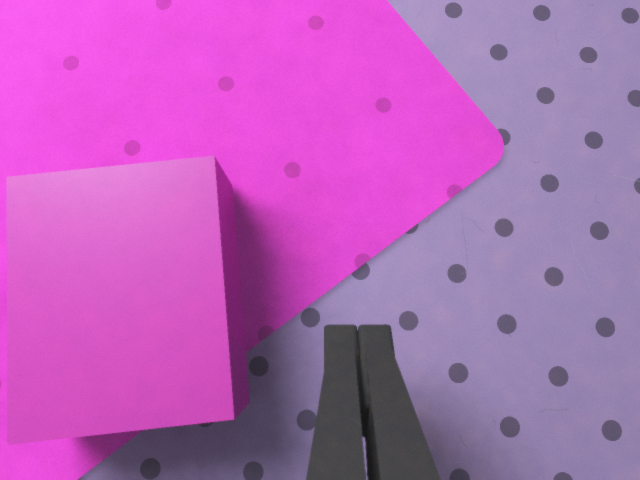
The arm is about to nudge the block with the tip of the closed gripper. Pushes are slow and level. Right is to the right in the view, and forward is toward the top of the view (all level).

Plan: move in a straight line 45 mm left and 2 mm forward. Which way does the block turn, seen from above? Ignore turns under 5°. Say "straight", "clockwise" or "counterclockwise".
clockwise

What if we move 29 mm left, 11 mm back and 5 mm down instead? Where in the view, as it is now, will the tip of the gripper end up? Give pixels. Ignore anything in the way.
(250, 380)

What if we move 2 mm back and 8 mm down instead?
(354, 348)

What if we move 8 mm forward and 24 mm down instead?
(350, 312)

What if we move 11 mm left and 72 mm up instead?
(314, 353)

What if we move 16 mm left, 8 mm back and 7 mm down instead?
(296, 370)
